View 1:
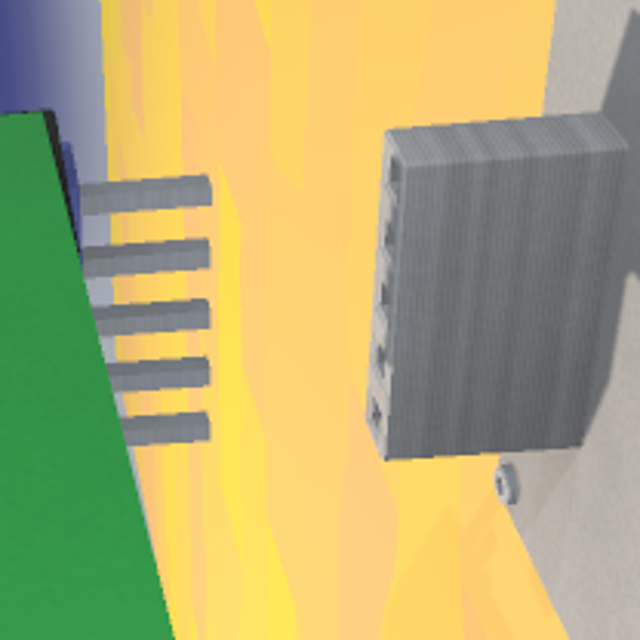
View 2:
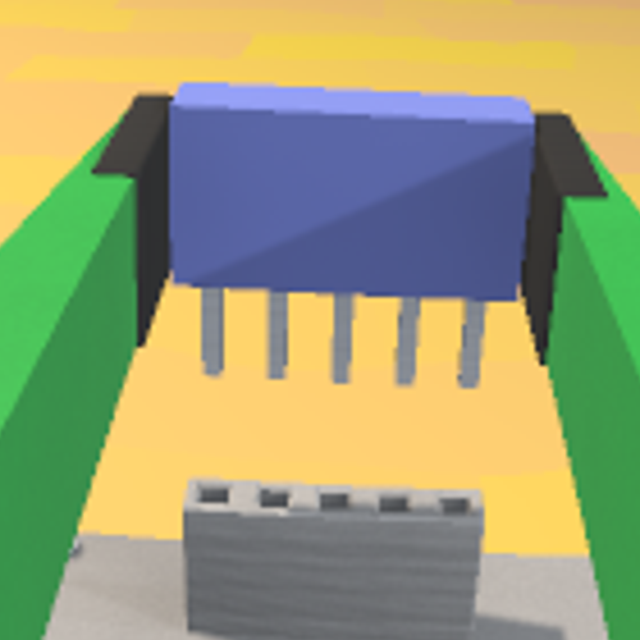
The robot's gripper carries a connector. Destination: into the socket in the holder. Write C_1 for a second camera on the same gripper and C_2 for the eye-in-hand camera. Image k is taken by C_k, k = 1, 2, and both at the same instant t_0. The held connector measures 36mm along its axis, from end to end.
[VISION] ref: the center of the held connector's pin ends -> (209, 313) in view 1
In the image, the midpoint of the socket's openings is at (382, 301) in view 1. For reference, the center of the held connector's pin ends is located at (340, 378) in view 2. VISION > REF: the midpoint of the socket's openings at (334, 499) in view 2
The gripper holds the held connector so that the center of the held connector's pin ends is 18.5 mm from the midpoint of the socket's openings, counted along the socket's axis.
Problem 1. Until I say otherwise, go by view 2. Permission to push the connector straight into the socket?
Yes. It's lined up and straight, so push it straight in.
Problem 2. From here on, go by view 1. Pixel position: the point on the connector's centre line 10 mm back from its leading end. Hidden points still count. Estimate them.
(117, 320)
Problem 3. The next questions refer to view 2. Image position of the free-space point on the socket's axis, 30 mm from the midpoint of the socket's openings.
(343, 297)
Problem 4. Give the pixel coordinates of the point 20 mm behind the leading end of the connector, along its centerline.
(347, 232)
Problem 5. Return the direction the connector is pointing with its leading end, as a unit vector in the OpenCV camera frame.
[-0.05, 0.95, 0.30]
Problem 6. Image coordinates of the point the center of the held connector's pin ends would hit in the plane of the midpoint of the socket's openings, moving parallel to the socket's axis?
(335, 498)
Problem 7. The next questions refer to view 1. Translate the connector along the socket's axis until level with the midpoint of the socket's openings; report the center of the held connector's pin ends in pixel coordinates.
(381, 300)
